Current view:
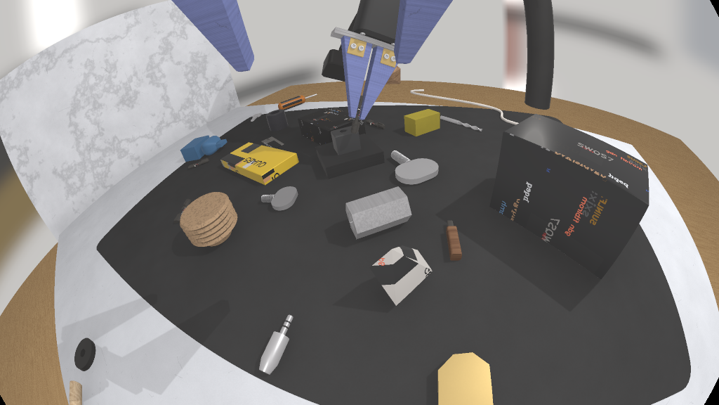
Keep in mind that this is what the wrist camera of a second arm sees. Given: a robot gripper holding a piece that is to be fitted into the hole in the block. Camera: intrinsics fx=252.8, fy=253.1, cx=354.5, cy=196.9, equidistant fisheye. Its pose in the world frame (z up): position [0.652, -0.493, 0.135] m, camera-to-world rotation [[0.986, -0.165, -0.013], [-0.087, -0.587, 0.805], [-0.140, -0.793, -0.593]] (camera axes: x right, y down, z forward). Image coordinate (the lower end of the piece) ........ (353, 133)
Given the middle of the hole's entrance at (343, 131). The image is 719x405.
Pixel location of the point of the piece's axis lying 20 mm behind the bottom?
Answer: (357, 114)

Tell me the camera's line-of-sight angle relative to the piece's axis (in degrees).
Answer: 87

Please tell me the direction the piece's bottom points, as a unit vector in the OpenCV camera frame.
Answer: [-0.21, 0.93, 0.29]

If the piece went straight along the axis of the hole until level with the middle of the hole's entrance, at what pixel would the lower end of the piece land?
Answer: (353, 134)

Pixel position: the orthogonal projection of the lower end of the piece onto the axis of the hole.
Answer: (342, 129)

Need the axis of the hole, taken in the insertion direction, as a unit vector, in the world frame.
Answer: [0.00, 0.00, -1.00]

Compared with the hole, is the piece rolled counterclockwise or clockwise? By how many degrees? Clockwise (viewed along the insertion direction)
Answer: Hard to tell from this view: probably between 33 degrees clockwise and 29 degrees counterclockwise. A closer look or another angle would help.

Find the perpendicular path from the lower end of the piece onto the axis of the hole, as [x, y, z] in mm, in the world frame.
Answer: [-10.2, 15.3, 0.0]

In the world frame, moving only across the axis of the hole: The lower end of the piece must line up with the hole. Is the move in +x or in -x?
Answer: -x

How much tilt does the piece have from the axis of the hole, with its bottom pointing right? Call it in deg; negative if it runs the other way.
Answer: -21

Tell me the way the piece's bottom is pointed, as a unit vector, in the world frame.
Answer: [-0.37, -0.30, -0.88]

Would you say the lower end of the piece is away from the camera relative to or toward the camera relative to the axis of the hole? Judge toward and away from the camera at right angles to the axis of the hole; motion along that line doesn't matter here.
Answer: toward

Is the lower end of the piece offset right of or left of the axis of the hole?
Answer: right

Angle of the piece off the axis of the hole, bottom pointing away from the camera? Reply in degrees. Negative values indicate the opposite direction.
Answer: -19

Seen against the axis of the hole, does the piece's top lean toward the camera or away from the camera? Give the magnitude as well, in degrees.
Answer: 19 degrees away
